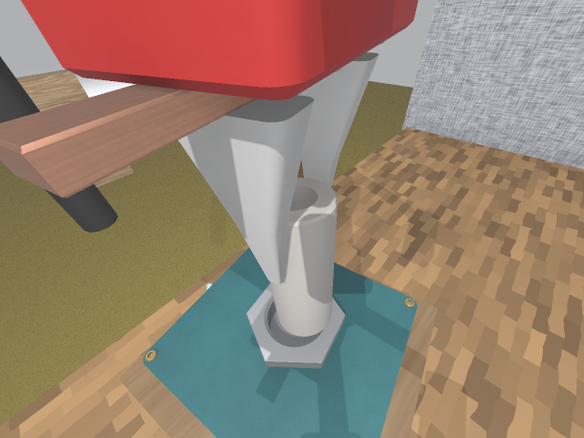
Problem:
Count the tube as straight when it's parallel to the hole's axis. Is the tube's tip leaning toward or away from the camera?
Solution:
It's leaning toward the camera.
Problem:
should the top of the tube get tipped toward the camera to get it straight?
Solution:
yes
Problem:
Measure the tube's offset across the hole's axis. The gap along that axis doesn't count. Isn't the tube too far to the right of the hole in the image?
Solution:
Yes
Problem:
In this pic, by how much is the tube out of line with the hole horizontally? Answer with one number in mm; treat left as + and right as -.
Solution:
-6.1 mm
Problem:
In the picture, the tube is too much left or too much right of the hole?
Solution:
Too much right
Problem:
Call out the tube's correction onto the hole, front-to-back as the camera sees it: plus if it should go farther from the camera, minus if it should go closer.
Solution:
-1.2 mm
